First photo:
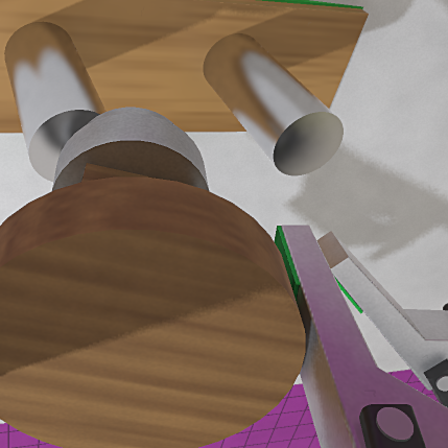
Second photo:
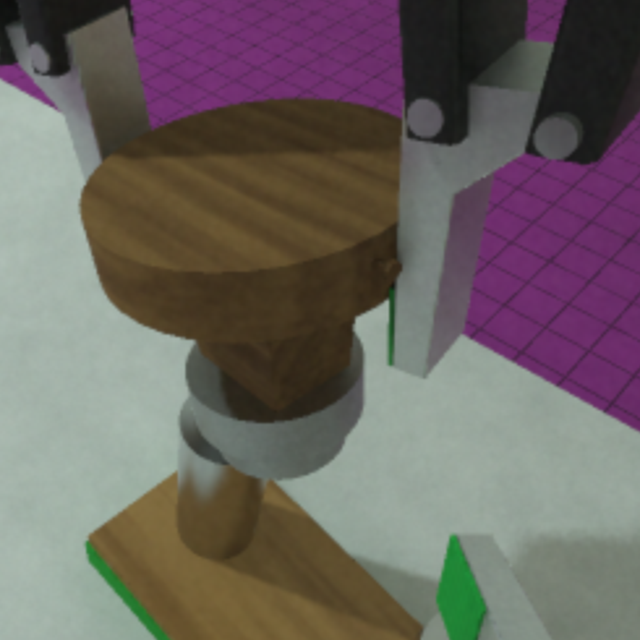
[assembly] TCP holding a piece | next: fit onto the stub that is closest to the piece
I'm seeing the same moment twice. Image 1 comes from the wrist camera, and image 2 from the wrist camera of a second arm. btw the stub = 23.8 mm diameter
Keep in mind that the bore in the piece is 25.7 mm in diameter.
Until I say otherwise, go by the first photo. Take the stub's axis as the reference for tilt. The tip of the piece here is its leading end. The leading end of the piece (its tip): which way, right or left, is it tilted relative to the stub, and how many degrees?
Right, 15°

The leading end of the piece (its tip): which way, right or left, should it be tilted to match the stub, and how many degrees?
Left, 15°

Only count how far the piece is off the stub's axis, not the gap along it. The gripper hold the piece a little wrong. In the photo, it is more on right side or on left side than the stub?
Right side

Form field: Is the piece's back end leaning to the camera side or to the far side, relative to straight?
The back end leans 8° to the camera side.

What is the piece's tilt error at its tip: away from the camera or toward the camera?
The tip is off by 8° away from the camera.
